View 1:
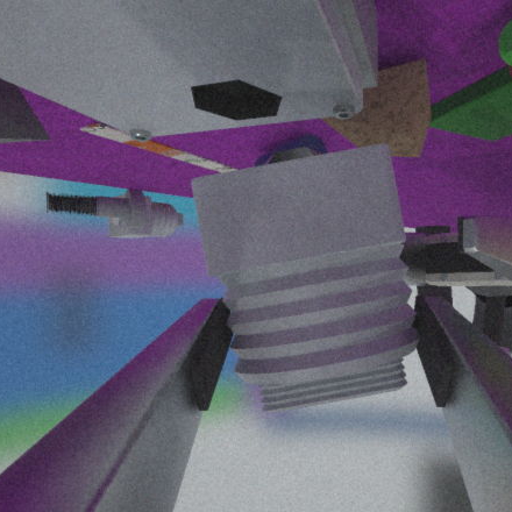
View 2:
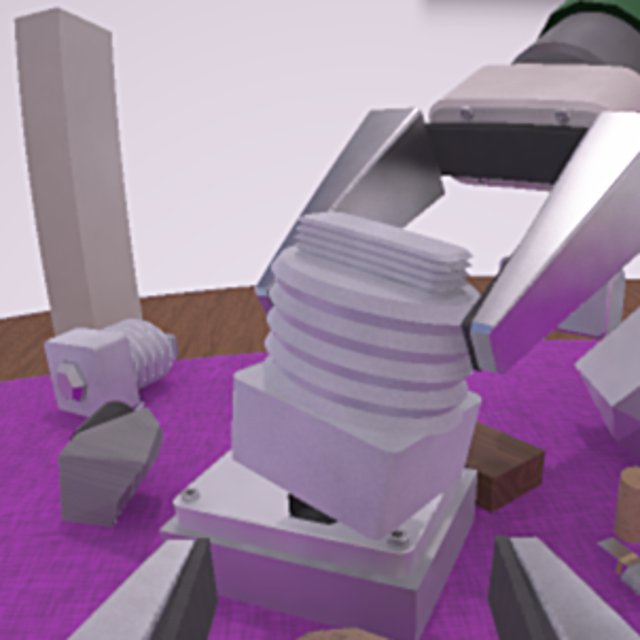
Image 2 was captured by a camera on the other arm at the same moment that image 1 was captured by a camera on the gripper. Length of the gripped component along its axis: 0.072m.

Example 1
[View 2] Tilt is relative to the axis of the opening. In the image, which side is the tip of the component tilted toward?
Left

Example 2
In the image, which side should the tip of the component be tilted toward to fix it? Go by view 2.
Right

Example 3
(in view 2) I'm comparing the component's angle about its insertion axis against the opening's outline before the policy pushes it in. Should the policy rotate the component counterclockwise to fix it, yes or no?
Yes.

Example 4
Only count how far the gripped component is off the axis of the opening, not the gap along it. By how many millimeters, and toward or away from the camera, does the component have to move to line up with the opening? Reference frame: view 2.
15 mm away from the camera.

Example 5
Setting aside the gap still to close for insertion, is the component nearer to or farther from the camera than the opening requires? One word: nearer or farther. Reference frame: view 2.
nearer

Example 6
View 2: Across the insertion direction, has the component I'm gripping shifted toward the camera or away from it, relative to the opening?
It has shifted toward the camera.

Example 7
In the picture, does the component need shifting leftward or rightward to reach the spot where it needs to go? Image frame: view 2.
It needs shifting leftward.

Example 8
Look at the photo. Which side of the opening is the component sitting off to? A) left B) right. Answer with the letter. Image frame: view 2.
B

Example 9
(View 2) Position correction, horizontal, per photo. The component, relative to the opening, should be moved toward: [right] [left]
Left

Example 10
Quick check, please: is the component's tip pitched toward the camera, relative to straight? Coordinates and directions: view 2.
No

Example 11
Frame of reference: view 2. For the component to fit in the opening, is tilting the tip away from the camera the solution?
No
